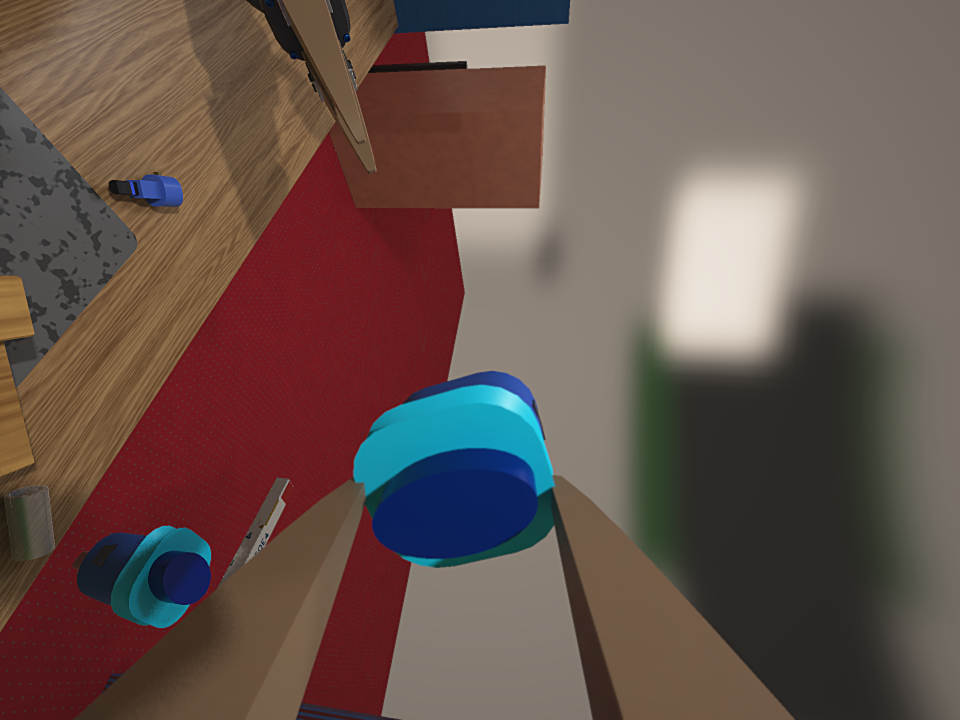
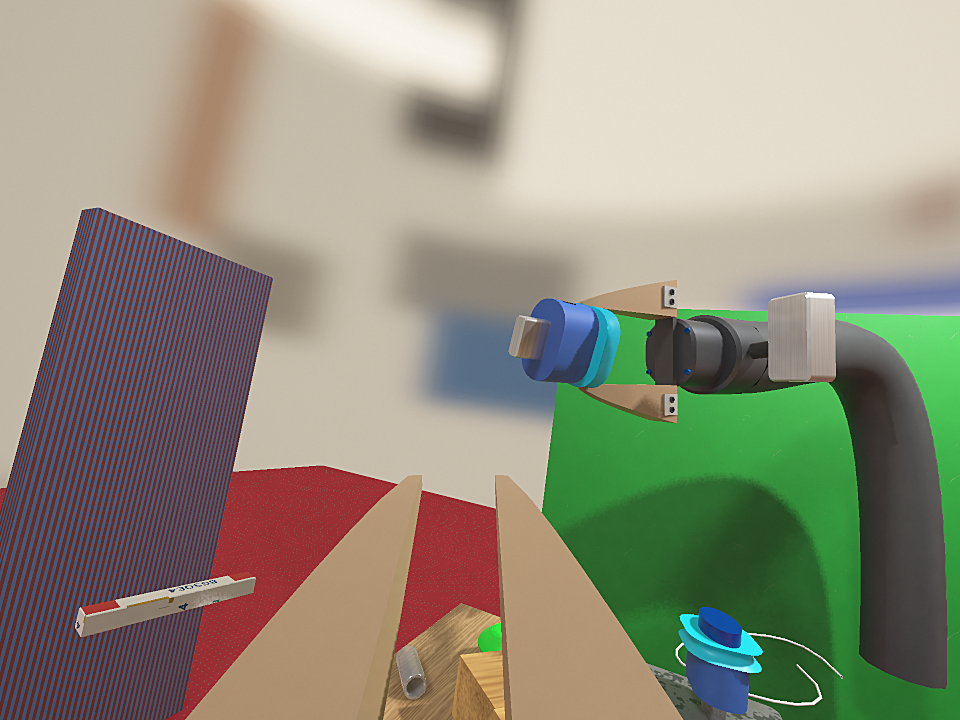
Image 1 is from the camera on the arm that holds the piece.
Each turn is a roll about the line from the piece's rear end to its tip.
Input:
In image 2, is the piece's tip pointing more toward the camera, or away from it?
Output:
Toward
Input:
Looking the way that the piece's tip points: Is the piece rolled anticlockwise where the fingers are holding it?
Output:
Yes
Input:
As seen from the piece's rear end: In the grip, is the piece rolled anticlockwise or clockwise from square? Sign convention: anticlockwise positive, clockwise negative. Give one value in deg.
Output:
18.2
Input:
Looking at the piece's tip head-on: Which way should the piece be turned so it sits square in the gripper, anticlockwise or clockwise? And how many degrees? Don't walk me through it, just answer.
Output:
Anticlockwise, 18.2 degrees
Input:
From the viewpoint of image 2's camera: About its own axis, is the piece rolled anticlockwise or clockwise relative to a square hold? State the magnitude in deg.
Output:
Clockwise, 18.2 degrees
